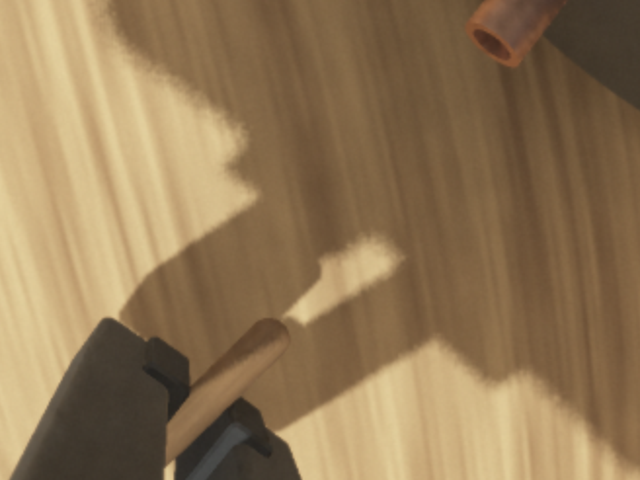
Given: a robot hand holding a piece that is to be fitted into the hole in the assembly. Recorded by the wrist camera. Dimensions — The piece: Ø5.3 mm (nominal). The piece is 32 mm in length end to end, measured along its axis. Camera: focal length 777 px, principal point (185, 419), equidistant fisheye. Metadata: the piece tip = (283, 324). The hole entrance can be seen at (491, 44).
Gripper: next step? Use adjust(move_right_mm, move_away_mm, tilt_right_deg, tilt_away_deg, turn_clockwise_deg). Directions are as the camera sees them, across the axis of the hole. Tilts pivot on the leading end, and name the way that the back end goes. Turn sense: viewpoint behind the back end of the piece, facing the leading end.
adjust(-1.0, -2.5, 7, 0, 0)
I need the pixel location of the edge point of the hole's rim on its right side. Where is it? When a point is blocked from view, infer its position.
(510, 59)
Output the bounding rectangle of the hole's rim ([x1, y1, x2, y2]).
[473, 29, 510, 60]
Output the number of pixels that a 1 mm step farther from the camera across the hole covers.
2.8
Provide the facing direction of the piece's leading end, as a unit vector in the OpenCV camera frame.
[0.69, -0.68, -0.24]
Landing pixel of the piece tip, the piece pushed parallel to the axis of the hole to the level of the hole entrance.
(494, 55)
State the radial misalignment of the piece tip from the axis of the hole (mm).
3 mm
